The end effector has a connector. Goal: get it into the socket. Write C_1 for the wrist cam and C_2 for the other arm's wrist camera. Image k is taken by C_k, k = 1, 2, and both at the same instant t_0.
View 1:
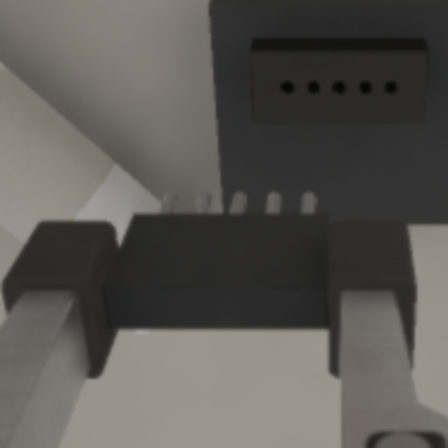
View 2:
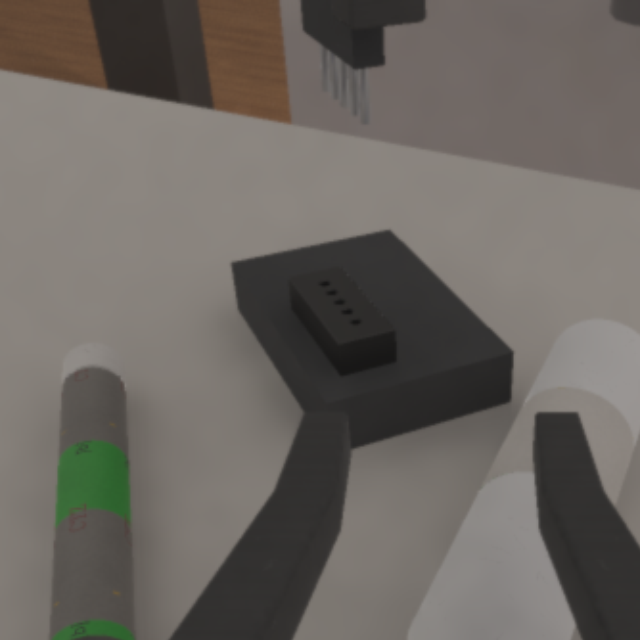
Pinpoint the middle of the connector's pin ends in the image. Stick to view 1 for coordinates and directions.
(240, 198)
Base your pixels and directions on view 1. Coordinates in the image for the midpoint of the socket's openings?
(339, 88)
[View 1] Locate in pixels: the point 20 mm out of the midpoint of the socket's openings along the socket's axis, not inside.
(339, 125)
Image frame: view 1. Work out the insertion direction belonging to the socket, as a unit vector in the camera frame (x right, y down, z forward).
[-0.01, -0.50, 0.87]
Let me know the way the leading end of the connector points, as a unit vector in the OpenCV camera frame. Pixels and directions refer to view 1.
[-0.01, -0.50, 0.87]
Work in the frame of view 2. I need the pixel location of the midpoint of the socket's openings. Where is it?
(339, 301)
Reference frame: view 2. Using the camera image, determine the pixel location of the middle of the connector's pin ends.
(345, 106)
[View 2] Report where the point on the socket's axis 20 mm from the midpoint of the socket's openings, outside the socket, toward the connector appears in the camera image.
(333, 225)
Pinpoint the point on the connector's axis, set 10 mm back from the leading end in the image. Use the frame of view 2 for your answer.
(342, 52)
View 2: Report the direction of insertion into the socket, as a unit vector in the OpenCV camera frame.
[-0.02, 0.77, 0.64]
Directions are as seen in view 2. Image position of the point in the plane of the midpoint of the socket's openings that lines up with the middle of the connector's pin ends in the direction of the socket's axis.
(359, 331)
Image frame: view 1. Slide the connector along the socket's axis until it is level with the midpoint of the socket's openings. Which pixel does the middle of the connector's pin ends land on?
(264, 83)
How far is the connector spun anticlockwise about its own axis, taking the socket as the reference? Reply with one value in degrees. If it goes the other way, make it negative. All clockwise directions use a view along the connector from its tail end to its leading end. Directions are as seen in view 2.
0
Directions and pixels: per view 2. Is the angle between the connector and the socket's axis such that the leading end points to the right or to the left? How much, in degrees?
0°
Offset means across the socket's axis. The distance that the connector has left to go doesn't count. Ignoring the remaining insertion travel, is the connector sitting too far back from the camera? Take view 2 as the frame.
No.
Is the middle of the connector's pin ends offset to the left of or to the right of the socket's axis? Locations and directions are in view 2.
Right
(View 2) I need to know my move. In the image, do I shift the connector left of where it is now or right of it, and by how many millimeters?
Left of it, 4.2 mm
